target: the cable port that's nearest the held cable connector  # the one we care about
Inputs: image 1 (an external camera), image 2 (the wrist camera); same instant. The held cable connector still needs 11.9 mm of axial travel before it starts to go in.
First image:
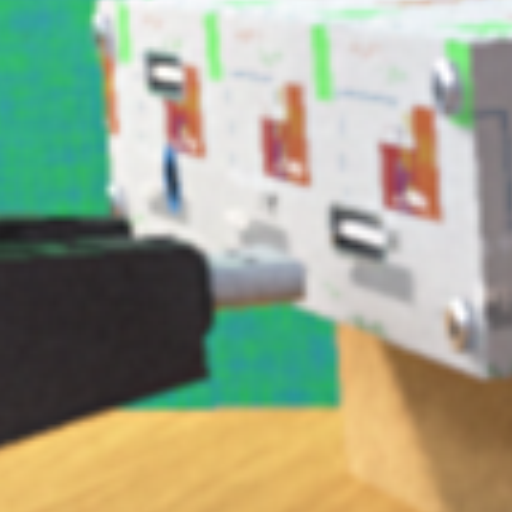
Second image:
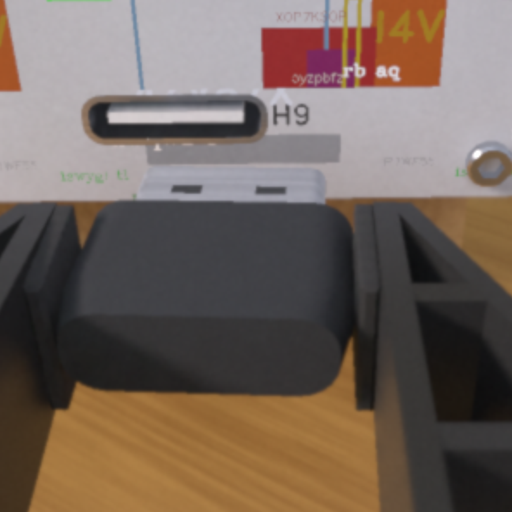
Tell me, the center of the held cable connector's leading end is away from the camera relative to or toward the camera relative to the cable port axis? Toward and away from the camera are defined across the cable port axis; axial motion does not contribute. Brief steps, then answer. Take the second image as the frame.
The second image: leading end at [234, 183], cable port at [175, 119]
The first image: leading end at [287, 273], cable port at [357, 234]
Let g be the gap along the axis, d the offset away from the second image's camera, and s the offset to the right in the second image
s ≈ 8.7 mm
In the second image it looks 5.9 mm out along the axis: 0.46 g + 0.89 d - 0.07 s = 5.9
In the first image it looks 9.1 mm out along the axis: 0.96 g + 0.09 d - 0.27 s = 9.1
Solving: g = 11.8 mm, d = 1.2 mm
Final answer: away
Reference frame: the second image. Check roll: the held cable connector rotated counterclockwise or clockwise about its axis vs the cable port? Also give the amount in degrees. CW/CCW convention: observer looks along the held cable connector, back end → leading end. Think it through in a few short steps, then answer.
Across its leading end, its midline runs from [145, 182] to [325, 185]
Matched to the cable port, that would run from [144, 182] to [325, 185]
So it's rolled about 0°
Final answer: 0 degrees
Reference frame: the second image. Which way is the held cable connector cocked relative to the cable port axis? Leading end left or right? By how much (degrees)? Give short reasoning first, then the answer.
Leading end at [234, 183]
30 mm back along its center line: [200, 344]
If it were straight, that would be at [220, 346]
The difference has a component of 19.1 px left
At about 10.64 px/mm, that's 19.1 / 10.64 = 1.8 mm
Its back end leans asin(1.8 / 30) = 3° that way, so its leading end points right
Final answer: right, 3 degrees
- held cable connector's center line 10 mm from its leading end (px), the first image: [207, 280]
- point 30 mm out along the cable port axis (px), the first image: [126, 258]
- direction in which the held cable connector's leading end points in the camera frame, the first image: [0.97, -0.11, 0.21]
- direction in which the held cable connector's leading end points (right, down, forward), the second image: [0.05, -0.54, 0.84]
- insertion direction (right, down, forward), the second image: [-0.01, -0.54, 0.84]
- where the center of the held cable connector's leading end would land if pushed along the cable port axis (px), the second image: [239, 138]
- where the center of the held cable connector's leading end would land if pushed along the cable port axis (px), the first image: [378, 263]
